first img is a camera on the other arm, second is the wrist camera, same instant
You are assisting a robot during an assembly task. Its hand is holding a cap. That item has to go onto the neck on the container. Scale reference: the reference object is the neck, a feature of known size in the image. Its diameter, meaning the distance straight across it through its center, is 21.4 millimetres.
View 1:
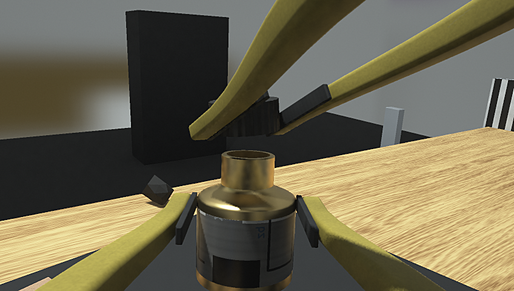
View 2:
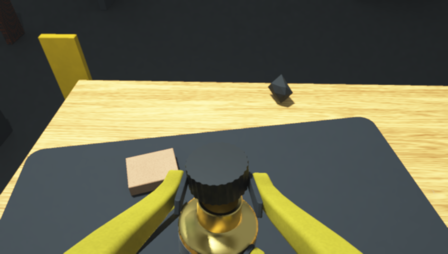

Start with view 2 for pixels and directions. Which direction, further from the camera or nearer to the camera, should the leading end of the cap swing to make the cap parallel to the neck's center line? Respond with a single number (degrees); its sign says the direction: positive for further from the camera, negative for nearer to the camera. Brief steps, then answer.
Leading end at (218, 181)
10 mm back along its center line: (217, 165)
If it were straight, that would be at (219, 165)
The difference has a component of 0.1 px nearer to the camera
At about 1.58 px/mm, that's 0.1 / 1.58 = 0.1 mm
Its back end leans asin(0.1 / 10) = 1° that way, so its leading end points further from the camera
Final answer: -1
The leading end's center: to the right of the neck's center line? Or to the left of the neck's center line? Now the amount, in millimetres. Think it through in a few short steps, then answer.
Leading end at (218, 181), neck at (220, 198)
Gap along the axis ≈ 9.6 mm
Pushed straight on, it lands at (217, 196)
Its miss has a component of 2.2 px to the left
Scale that way ≈ 2.13 px/mm
Offset = 2.2 / 2.13 = 1.0 mm
Final answer: 1.0 mm left
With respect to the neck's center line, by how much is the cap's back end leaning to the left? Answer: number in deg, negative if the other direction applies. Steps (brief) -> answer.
Leading end at (218, 181)
10 mm back along its center line: (217, 165)
If it were straight, that would be at (219, 165)
The difference has a component of 2.7 px to the left
At about 2.3 px/mm, that's 2.7 / 2.3 = 1.2 mm
Its back end leans asin(1.2 / 10) = 7° that way, so its leading end points to the right
Final answer: 7
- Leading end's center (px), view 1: (245, 130)
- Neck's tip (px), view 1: (248, 154)
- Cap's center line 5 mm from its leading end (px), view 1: (244, 117)
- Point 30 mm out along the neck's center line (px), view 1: (251, 78)
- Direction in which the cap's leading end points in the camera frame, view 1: [0.05, 0.97, 0.22]
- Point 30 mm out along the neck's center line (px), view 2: (223, 148)
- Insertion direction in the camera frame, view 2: [-0.05, 0.80, 0.59]
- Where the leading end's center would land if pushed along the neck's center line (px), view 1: (244, 154)
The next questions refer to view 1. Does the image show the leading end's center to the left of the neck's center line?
Yes
